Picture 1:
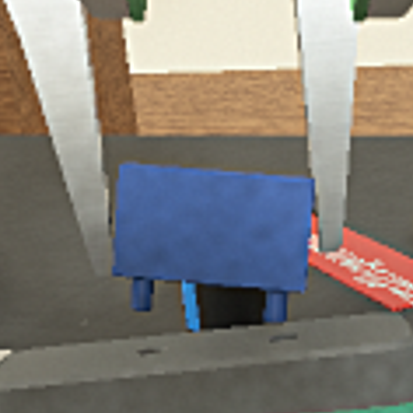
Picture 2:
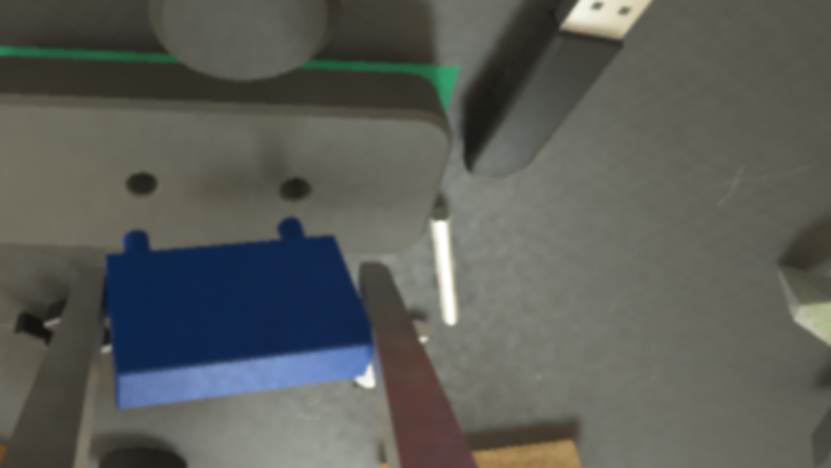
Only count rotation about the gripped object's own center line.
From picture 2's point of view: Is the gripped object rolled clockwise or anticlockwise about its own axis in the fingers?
Clockwise
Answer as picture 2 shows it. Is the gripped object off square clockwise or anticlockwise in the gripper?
Clockwise
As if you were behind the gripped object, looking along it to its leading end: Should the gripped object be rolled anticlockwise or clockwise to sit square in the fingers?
Anticlockwise
